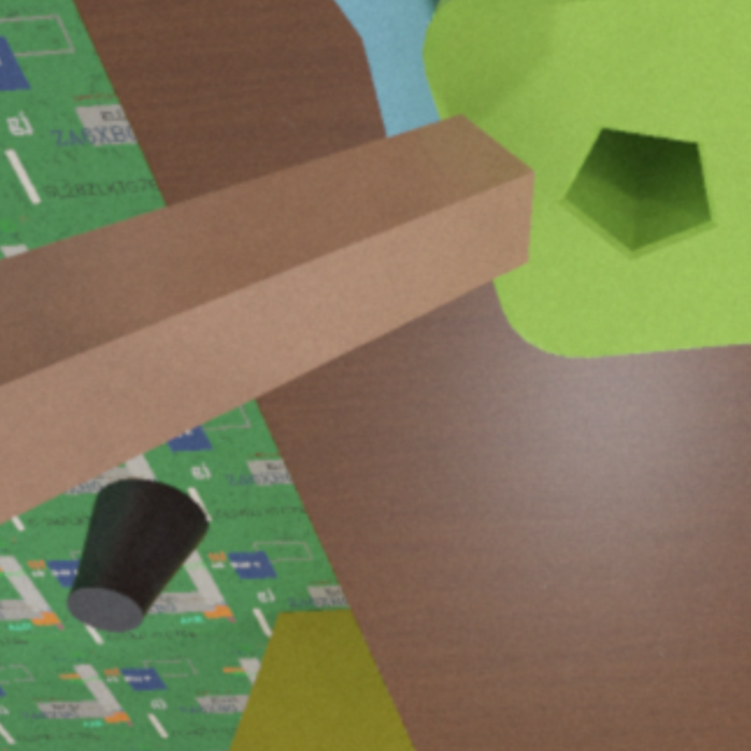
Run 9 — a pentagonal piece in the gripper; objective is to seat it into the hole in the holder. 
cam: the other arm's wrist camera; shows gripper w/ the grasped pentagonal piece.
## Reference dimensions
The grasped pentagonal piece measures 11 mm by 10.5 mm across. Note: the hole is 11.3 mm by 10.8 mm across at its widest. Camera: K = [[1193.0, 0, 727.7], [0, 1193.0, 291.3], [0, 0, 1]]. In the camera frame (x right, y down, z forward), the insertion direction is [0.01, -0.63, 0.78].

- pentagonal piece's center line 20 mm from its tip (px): [250, 288]
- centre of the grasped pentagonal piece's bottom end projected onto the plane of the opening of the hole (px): [496, 155]
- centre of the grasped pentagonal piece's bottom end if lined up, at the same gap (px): [636, 231]
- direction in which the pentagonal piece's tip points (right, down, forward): [0.50, -0.33, 0.80]
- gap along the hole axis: 4.9 mm
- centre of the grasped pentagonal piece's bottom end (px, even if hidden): [484, 193]
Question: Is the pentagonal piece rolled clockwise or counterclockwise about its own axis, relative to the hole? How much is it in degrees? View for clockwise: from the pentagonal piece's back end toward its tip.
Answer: 13° clockwise
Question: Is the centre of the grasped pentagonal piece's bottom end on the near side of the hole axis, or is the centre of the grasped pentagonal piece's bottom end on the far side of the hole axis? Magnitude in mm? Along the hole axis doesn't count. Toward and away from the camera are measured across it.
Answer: 0.4 mm to the near side
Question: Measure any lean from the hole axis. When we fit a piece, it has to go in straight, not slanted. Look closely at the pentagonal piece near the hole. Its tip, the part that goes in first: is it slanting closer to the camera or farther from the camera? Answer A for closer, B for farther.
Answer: B
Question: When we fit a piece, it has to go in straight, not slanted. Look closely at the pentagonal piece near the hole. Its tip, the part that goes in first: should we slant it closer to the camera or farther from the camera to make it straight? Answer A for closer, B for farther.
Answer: A
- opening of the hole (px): [641, 192]
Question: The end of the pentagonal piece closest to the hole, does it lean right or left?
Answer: It leans right.
